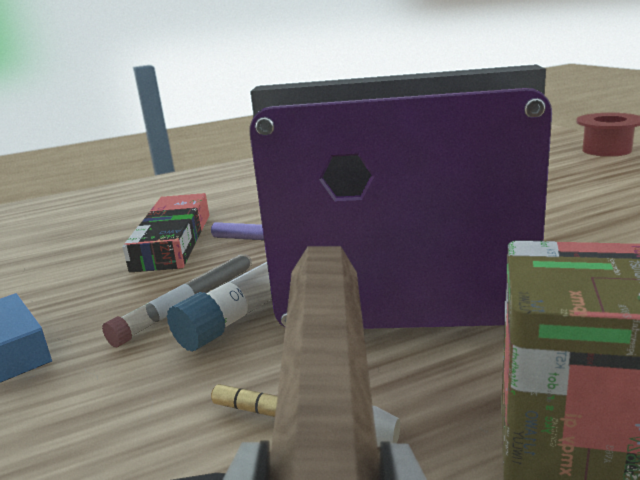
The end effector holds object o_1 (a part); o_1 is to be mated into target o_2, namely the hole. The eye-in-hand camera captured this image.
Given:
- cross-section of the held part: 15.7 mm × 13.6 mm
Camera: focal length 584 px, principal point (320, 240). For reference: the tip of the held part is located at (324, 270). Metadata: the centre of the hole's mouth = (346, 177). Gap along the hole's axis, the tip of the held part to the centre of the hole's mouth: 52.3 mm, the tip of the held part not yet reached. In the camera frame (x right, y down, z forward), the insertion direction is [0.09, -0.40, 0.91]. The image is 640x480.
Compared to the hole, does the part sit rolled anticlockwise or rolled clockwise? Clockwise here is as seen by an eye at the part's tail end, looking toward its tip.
clockwise
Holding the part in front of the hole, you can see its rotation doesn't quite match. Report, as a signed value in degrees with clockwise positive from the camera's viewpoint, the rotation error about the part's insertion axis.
+5 degrees
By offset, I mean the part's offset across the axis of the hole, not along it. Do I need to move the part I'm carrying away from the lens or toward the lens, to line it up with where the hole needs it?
I need to move it toward the lens.
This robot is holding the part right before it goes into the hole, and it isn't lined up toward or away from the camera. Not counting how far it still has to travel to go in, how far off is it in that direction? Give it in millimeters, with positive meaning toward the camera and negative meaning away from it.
-8 mm
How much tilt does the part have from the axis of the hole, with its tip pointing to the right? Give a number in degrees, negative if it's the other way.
-5
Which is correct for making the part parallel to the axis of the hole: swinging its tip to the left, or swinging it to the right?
right
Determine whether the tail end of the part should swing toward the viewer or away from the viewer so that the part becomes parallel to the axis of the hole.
away
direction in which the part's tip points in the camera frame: [0.01, -0.39, 0.92]
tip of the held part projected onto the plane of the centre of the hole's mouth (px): (338, 198)
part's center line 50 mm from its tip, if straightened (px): (297, 406)
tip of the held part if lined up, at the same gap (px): (335, 244)
